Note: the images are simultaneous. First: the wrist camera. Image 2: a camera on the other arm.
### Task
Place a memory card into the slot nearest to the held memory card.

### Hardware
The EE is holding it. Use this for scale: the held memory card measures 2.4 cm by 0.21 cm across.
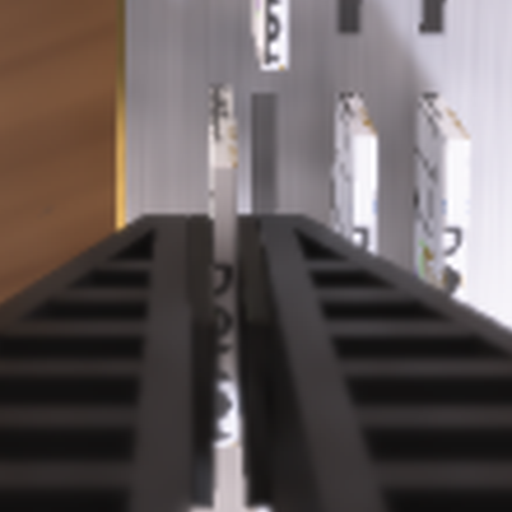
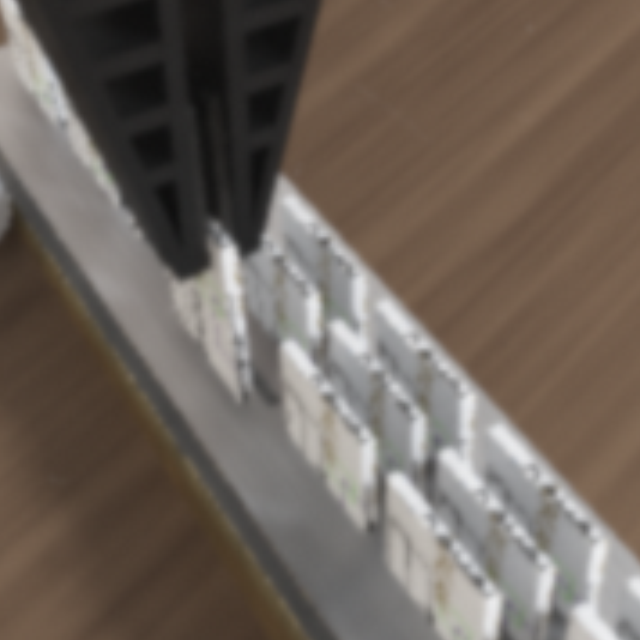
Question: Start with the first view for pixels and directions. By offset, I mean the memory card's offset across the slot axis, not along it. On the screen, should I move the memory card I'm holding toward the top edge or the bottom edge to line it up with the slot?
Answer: bottom
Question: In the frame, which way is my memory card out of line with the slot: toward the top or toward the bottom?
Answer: top
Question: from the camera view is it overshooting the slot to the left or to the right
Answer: to the left
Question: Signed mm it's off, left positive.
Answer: 4.4 mm
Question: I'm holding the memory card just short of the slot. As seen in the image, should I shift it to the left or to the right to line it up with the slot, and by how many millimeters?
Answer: To the right, 4.4 mm
